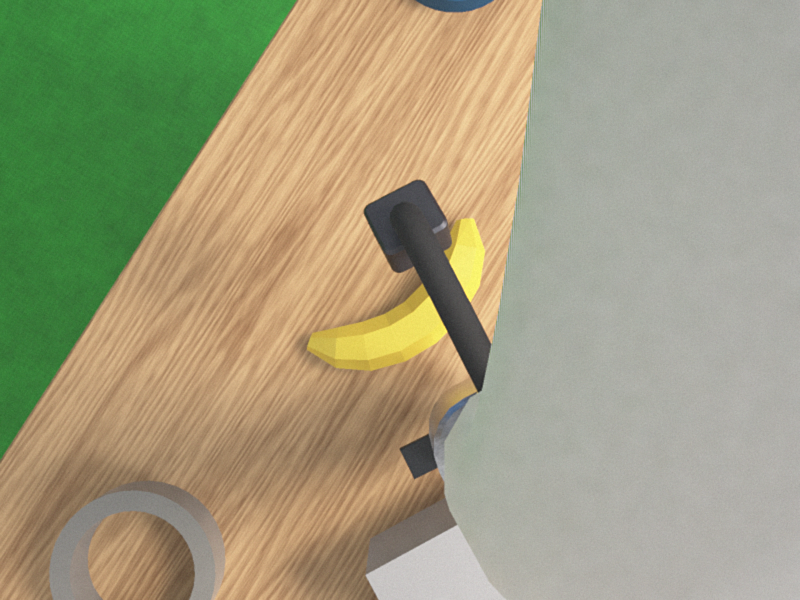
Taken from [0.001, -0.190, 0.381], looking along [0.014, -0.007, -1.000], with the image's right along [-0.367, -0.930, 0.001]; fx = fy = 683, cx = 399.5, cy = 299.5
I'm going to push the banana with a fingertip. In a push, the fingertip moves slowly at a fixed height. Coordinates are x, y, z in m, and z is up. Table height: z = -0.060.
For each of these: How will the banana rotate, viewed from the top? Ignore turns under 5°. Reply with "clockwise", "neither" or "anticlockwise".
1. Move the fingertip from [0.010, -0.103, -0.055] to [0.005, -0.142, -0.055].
neither
